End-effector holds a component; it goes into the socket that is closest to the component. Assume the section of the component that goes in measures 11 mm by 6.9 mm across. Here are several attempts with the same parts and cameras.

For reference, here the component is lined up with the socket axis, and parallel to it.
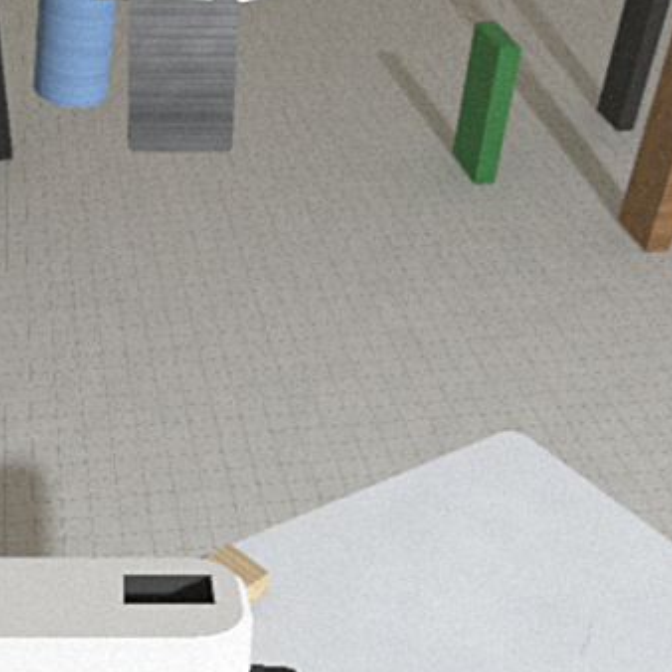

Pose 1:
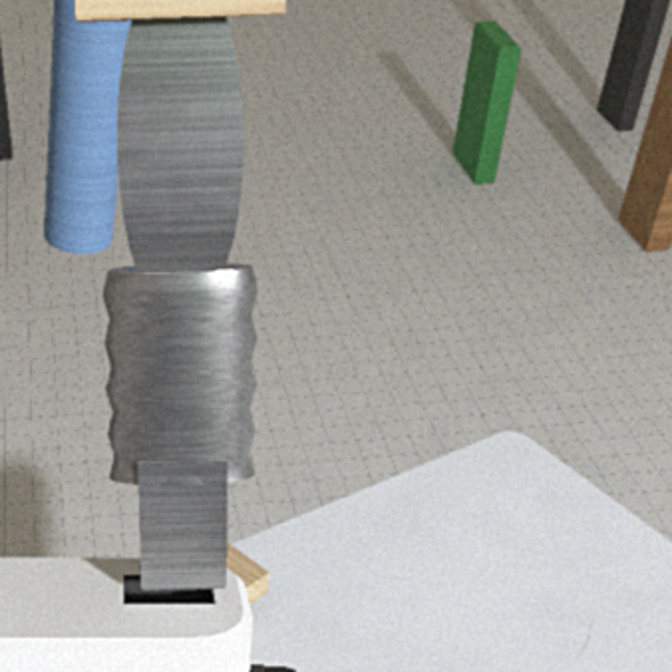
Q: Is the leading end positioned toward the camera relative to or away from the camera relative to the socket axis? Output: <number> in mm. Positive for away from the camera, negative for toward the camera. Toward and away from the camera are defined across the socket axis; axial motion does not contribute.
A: 1

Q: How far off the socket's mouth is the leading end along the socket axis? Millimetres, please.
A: 1 mm

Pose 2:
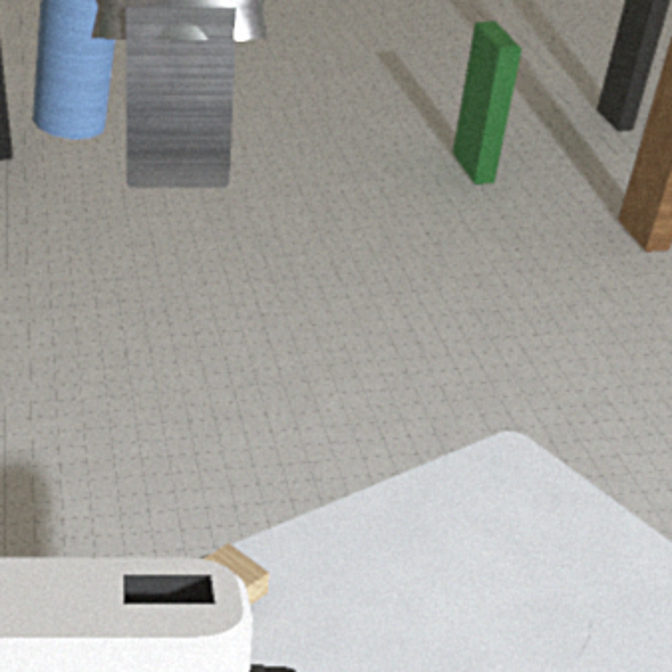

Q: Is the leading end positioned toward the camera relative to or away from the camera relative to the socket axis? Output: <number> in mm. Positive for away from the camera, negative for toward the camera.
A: 0

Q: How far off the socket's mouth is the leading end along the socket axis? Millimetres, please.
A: 51 mm

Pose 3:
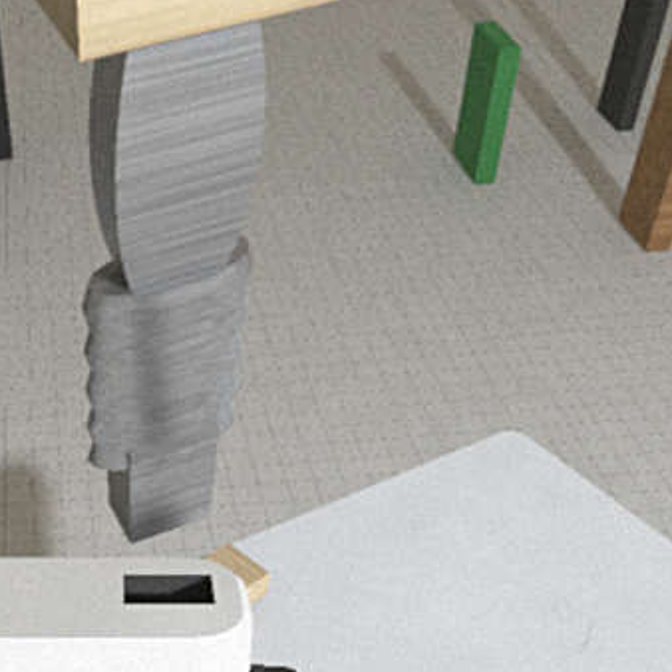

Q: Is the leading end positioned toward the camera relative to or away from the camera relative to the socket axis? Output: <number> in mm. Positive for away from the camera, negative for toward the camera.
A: 0

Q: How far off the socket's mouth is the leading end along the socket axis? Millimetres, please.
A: 11 mm
